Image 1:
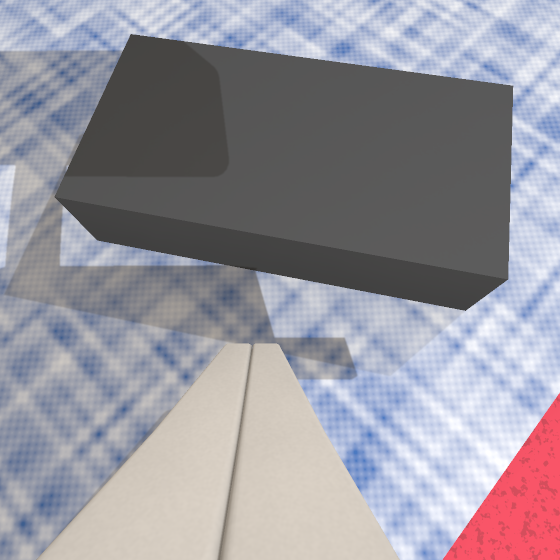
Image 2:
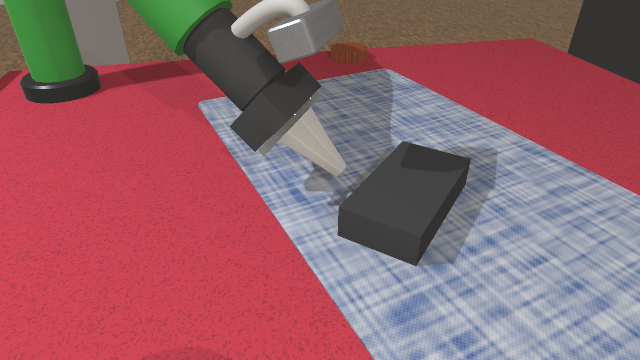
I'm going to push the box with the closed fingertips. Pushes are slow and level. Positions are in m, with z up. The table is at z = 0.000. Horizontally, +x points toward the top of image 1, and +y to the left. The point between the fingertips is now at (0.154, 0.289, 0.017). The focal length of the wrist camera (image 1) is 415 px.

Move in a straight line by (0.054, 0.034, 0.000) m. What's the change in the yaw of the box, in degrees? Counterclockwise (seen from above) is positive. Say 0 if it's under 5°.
-18
